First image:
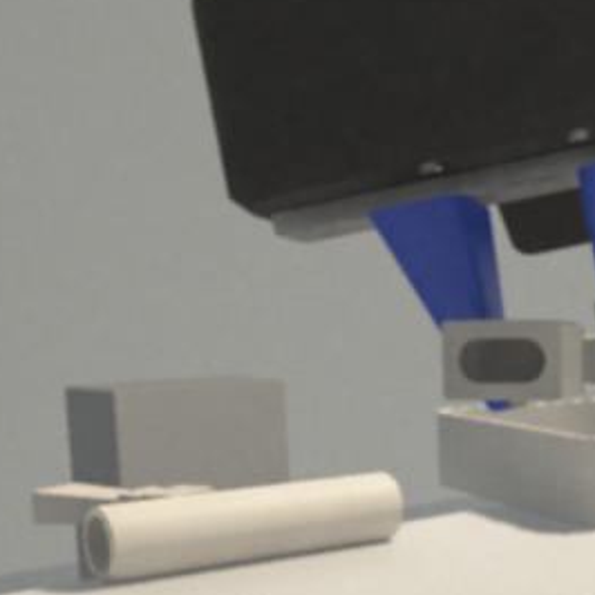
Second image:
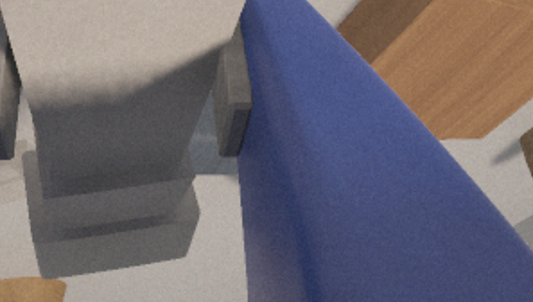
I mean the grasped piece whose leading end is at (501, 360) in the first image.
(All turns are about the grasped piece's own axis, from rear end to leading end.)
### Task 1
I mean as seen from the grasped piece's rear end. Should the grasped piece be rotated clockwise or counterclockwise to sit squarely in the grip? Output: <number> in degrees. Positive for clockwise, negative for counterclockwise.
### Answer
+10

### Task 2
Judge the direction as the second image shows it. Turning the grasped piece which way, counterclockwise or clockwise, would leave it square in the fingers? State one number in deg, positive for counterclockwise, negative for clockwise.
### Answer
-10

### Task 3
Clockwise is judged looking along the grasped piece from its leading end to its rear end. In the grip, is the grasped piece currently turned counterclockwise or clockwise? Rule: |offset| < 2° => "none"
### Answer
Clockwise

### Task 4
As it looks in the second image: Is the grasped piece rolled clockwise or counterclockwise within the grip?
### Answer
Counterclockwise

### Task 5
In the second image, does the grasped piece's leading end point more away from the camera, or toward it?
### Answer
Away
